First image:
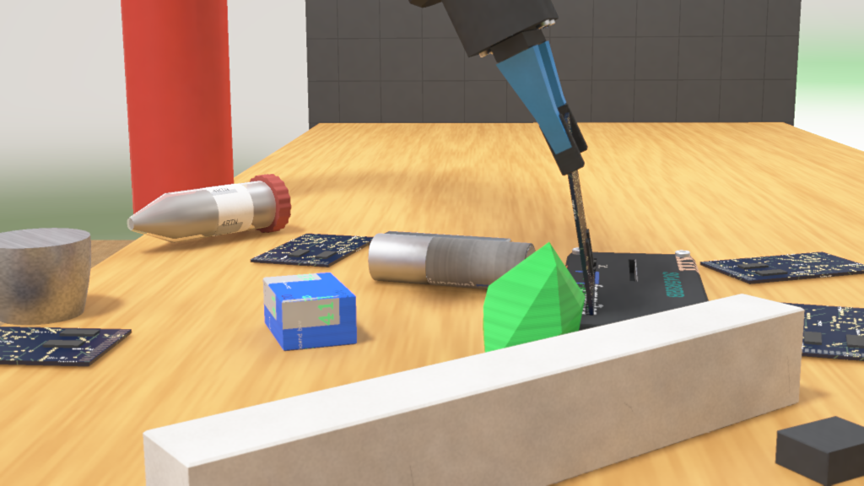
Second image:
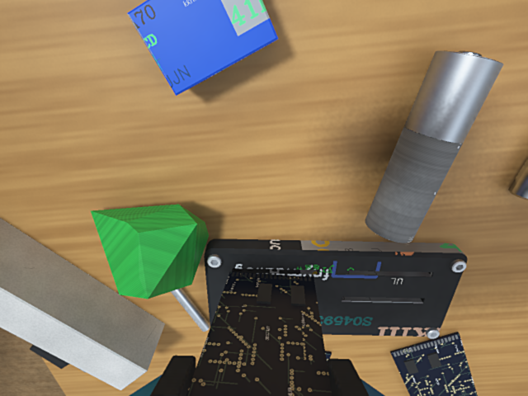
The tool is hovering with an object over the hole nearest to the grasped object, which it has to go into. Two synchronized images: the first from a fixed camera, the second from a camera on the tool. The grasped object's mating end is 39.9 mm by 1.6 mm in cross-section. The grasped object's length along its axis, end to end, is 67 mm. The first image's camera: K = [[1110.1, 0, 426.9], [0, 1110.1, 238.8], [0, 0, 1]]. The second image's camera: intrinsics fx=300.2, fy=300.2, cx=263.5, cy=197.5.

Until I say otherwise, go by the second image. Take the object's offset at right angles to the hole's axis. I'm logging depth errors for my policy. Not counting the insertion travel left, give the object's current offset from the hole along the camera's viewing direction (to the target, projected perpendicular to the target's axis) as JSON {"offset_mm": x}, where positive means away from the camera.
{"offset_mm": 0.9}

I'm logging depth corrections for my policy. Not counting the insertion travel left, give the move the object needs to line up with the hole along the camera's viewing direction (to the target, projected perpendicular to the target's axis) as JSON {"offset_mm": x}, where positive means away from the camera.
{"offset_mm": -0.9}

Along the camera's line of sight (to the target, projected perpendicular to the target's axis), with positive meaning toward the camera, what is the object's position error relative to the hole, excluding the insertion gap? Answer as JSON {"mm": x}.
{"mm": -0.9}

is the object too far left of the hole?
yes

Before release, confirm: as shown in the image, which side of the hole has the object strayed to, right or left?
Left

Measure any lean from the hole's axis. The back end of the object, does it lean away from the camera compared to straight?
No

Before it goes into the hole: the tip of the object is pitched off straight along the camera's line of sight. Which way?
Away from the lens

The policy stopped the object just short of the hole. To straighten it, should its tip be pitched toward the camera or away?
Its tip should be pitched toward the camera.

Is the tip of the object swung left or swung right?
It's swung right.

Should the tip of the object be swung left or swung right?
It should be swung left.
